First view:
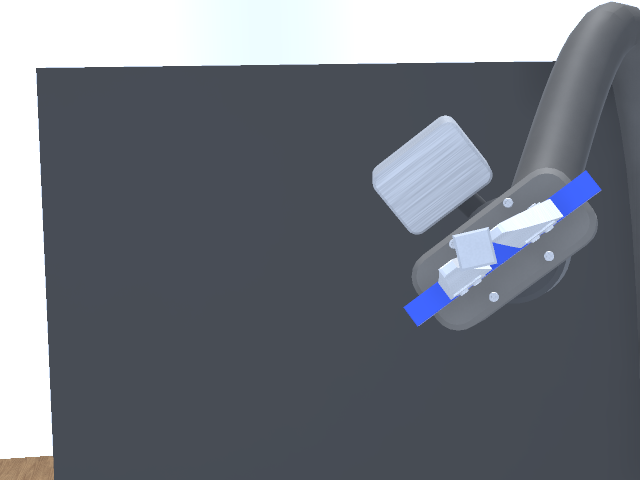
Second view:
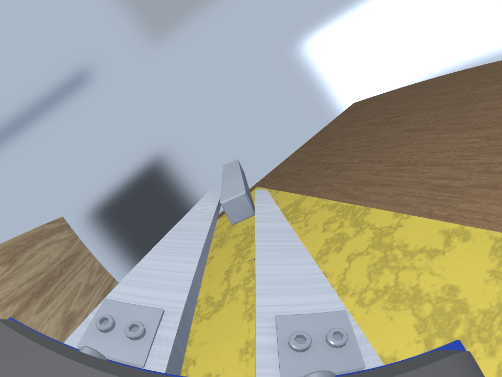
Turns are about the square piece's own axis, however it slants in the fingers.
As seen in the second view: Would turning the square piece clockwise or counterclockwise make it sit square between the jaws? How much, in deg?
clockwise, 24 deg

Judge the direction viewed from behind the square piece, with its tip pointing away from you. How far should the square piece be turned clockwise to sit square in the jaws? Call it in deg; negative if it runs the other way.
24

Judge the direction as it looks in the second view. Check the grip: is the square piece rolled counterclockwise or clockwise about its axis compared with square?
counterclockwise

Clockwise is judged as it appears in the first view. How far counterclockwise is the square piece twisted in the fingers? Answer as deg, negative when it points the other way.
-24
